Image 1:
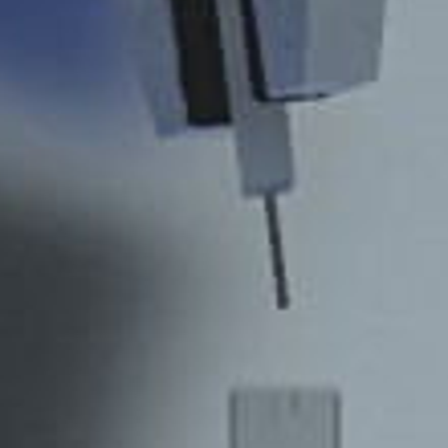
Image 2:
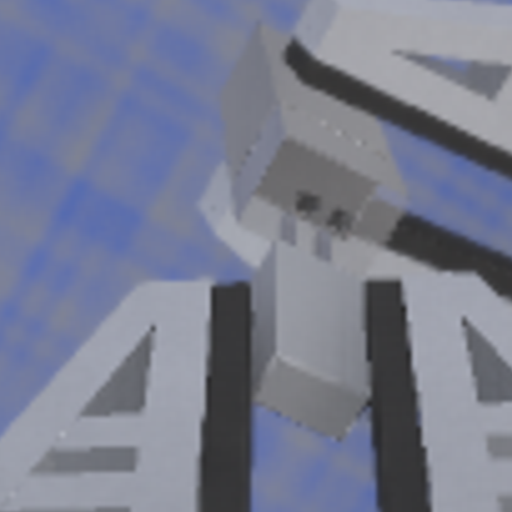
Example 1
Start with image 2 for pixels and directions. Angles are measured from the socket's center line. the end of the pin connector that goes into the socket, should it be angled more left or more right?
left
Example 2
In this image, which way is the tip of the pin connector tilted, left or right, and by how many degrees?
Right, 5 degrees
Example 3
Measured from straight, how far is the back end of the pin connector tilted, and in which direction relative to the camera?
5°, away from the camera
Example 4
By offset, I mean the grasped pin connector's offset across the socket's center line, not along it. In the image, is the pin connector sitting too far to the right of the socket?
No
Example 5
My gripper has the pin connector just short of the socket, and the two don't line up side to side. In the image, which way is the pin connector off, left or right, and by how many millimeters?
Left, 1.4 mm
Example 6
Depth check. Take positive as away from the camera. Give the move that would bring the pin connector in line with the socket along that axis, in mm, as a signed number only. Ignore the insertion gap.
+1.2
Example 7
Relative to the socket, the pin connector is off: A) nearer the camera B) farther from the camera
A
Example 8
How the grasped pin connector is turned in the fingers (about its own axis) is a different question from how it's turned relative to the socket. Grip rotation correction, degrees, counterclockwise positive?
+30°
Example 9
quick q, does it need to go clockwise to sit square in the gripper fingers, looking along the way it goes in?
no
